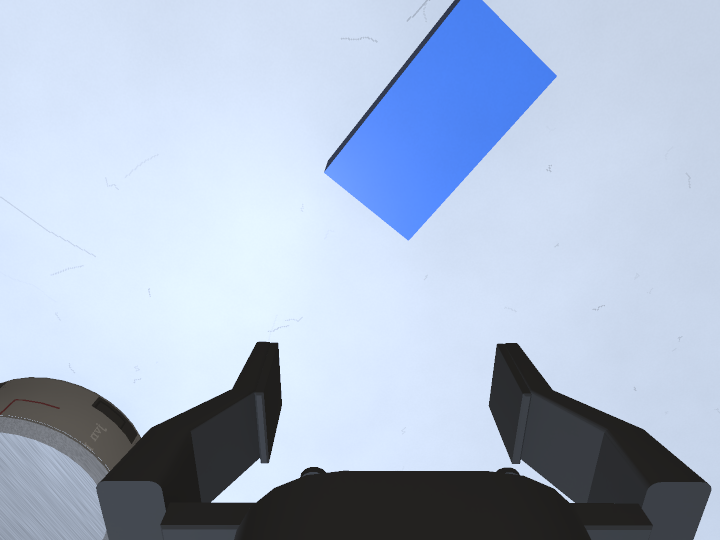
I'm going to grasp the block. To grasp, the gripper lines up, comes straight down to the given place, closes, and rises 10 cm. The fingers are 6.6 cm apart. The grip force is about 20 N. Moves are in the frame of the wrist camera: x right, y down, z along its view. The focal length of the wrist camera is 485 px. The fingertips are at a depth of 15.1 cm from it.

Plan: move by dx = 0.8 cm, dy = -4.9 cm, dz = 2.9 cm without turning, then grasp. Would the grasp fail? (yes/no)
yes

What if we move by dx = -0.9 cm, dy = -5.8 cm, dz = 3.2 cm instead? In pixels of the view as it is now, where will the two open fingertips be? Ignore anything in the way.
(271, 203) and (445, 204)

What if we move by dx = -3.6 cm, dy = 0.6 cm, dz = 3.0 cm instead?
(197, 371) and (374, 372)
